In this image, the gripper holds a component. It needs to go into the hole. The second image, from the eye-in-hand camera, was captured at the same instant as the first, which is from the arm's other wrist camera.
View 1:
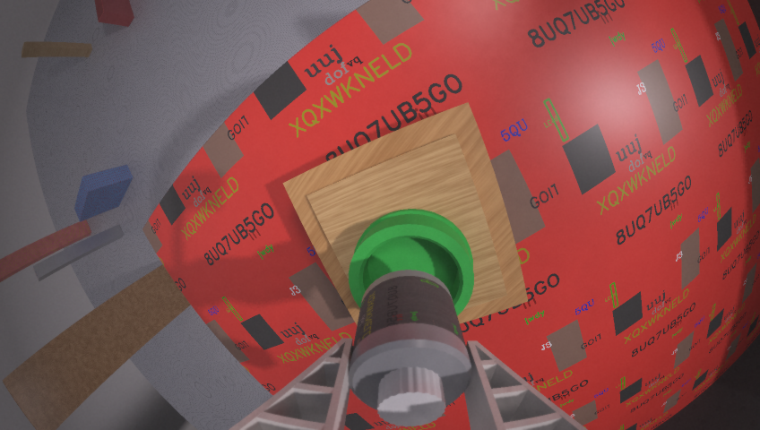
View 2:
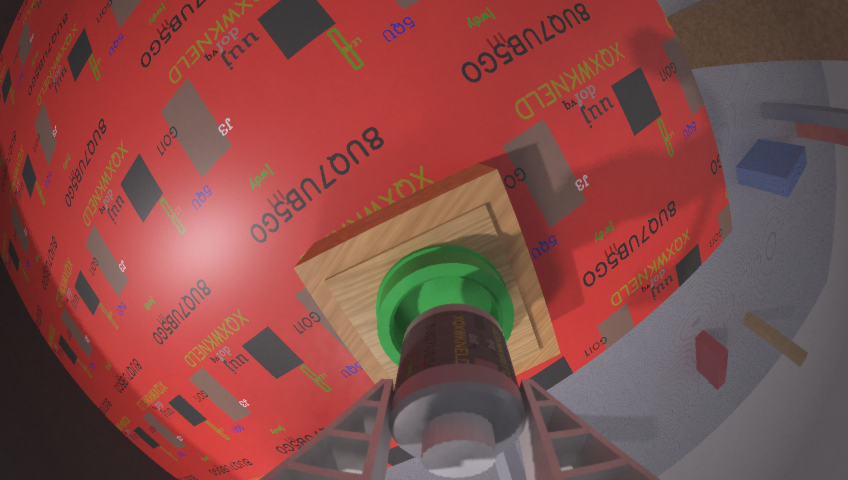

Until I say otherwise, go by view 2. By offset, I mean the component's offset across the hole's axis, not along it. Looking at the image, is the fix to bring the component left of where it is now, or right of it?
The fix is to bring it left.
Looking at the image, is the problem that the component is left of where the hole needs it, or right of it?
It's right of it.
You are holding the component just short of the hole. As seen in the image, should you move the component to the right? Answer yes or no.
No
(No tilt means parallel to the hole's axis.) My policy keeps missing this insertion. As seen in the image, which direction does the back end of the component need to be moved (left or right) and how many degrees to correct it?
Right, 6 degrees
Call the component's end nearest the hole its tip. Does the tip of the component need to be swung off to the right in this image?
No.
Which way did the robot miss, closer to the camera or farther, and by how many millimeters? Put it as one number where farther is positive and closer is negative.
-2.6 mm
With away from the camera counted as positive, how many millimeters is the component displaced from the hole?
-2.6 mm
